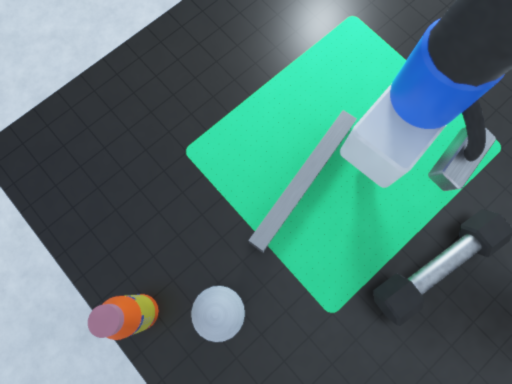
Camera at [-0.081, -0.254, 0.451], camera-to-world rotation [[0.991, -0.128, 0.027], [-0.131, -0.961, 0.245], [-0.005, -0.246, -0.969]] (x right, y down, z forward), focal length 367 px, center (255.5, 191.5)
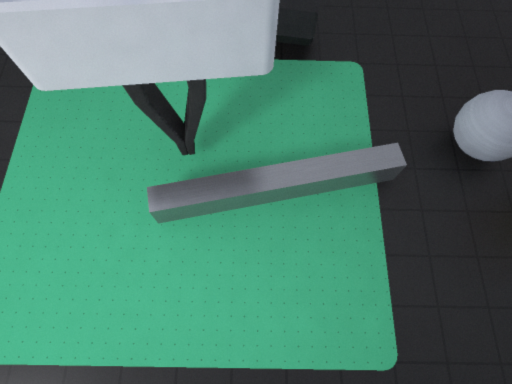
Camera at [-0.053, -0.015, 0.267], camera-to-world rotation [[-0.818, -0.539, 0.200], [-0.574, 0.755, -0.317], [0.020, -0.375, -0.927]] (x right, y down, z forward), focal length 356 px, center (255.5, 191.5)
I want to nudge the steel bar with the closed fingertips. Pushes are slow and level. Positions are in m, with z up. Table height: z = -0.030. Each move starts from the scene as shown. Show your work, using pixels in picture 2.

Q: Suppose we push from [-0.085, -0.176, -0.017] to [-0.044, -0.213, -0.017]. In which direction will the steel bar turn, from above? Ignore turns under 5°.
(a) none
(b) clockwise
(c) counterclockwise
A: Center of mass: [278, 183]
Path: [386, 194] to [365, 139]
Looking along the push, its line passes 0.090 m right of the center of mass.
Pushing on the right turns it counterclockwise.
Answer: c

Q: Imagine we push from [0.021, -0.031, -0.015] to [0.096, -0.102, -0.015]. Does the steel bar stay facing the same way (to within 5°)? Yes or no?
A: Center of mass: [278, 183]
Path: [184, 259] to [169, 146]
Looking along the push, its line passes 0.088 m left of the center of mass.
Pushing on the left turns it clockwise.
Answer: No

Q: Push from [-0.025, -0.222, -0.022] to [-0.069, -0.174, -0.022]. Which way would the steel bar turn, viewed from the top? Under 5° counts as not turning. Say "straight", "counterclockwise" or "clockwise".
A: Center of mass: [278, 183]
Path: [350, 125] to [366, 188]
Looking along the push, its line passes 0.078 m left of the center of mass.
Pushing on the left turns it clockwise.
Answer: clockwise

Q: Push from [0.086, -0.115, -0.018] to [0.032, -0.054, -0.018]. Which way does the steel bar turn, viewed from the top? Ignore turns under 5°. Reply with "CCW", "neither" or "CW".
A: Center of mass: [278, 183]
Path: [188, 144] to [191, 230]
Looking along the push, its line passes 0.076 m right of the center of mass.
Pushing on the right turns it counterclockwise.
Answer: CCW

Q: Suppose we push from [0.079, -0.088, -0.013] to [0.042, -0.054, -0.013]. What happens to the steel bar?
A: Center of mass: [278, 183]
Path: [173, 166] to [181, 221]
Looking along the push, its line passes 0.086 m right of the center of mass.
Pushing on the right turns it counterclockwise.
Answer: It slides, and turns counterclockwise by about 20° (seen from above).

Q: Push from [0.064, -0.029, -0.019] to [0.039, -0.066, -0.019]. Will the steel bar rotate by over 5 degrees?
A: Center of mass: [278, 183]
Path: [142, 232] to [194, 214]
The line of the push goes through the center of mass.
That leaves almost no lever to turn it.
Answer: No

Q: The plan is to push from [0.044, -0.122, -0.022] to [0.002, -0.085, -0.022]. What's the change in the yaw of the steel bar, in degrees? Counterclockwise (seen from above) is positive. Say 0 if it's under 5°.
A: Center of mass: [278, 183]
Path: [229, 163] to [243, 222]
Looking along the push, its line passes 0.036 m right of the center of mass.
Pushing on the right turns it counterclockwise.
Answer: 26
